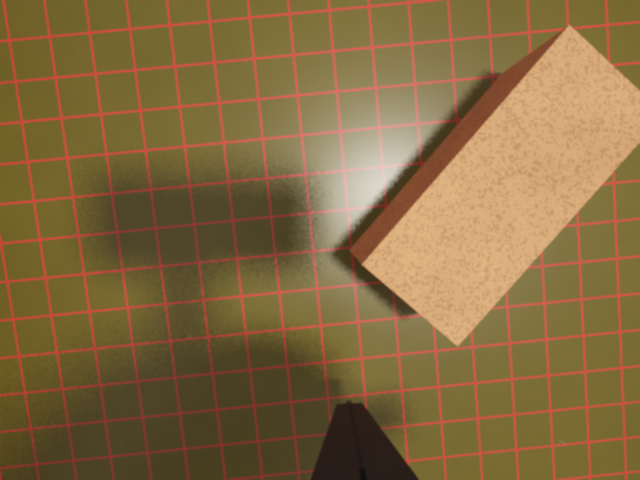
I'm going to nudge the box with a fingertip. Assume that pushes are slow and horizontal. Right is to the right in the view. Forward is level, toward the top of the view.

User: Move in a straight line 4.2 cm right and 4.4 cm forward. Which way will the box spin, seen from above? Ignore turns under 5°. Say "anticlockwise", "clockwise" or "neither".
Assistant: anticlockwise

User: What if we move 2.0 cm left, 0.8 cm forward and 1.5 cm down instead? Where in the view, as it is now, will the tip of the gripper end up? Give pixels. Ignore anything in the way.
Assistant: (289, 373)

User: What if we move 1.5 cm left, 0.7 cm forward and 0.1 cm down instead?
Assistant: (303, 391)

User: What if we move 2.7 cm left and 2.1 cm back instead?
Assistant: (269, 475)
